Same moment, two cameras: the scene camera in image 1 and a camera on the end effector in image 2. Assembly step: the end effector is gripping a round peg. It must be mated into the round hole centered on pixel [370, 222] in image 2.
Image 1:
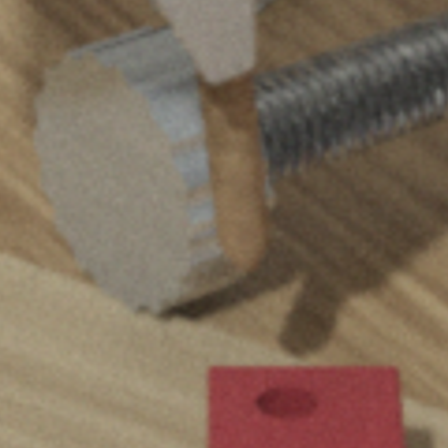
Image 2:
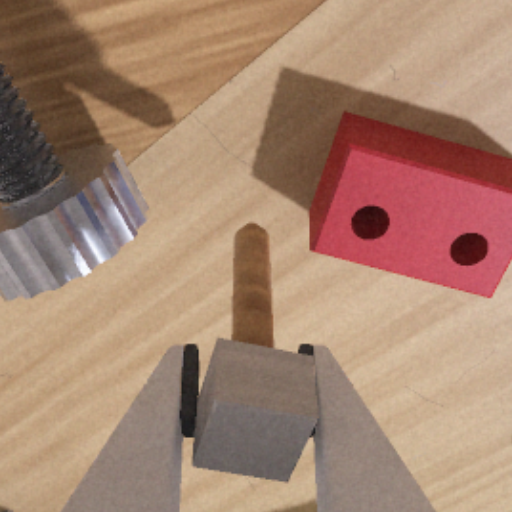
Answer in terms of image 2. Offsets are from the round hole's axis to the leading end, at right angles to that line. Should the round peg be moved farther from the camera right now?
Yes

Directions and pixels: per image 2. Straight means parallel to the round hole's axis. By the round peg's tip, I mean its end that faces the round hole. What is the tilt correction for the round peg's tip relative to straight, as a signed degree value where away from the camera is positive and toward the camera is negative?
+7°

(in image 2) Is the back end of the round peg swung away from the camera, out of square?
Yes

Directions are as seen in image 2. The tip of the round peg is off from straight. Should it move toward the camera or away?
away

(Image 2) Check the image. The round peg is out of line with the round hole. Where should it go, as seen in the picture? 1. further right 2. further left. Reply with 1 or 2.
1

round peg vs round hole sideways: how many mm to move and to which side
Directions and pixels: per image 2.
24 mm, right

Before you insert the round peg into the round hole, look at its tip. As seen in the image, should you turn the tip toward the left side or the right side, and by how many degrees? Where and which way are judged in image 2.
The right side, 3 degrees

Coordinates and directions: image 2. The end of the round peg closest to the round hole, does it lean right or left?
It leans left.

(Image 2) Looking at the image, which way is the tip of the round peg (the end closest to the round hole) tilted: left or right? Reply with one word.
left
